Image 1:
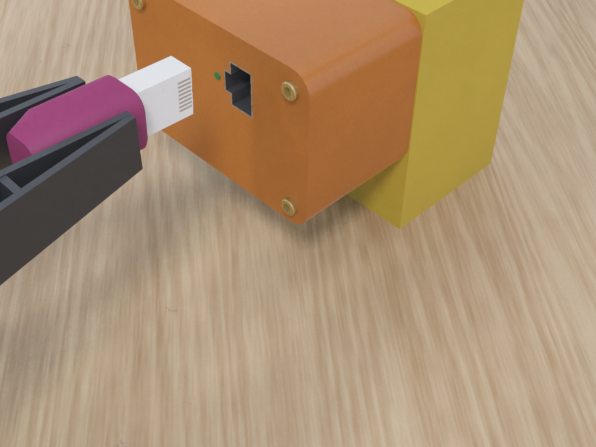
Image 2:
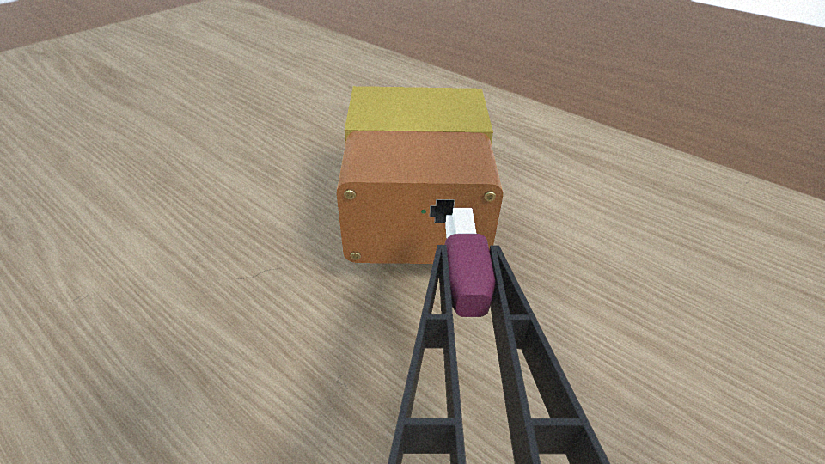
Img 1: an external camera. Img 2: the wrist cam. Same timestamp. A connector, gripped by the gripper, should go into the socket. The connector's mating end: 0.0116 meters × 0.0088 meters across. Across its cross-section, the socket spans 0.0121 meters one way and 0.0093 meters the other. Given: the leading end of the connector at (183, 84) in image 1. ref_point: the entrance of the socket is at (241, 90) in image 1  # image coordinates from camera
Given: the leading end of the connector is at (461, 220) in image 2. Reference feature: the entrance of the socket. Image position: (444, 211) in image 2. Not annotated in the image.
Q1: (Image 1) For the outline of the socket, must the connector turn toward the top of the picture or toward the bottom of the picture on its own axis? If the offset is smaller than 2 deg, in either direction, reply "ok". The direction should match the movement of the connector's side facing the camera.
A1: ok

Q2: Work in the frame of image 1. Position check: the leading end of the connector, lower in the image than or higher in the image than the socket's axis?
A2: Higher

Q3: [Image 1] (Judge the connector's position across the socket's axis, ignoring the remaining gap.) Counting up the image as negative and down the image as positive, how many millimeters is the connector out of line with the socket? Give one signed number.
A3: -7.1 mm

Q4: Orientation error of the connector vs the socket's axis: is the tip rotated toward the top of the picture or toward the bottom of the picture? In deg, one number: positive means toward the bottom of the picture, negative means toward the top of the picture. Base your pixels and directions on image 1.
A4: +1

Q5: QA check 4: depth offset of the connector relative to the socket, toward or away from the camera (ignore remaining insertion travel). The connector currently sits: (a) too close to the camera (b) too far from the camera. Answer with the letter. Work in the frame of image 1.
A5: a

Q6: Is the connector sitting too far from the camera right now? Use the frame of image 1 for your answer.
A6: No
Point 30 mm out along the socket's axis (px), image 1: (141, 143)
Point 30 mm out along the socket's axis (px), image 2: (448, 264)
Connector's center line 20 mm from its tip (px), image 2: (466, 259)
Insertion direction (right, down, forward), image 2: [-0.01, -0.68, 0.73]
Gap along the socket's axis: 20.0 mm
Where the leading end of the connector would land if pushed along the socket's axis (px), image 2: (456, 186)
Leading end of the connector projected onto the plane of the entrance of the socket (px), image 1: (251, 50)

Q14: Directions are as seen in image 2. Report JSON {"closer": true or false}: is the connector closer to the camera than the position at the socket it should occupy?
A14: {"closer": true}

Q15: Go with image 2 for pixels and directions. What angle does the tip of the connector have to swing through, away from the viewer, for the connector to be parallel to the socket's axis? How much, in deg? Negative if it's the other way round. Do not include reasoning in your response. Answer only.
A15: -2
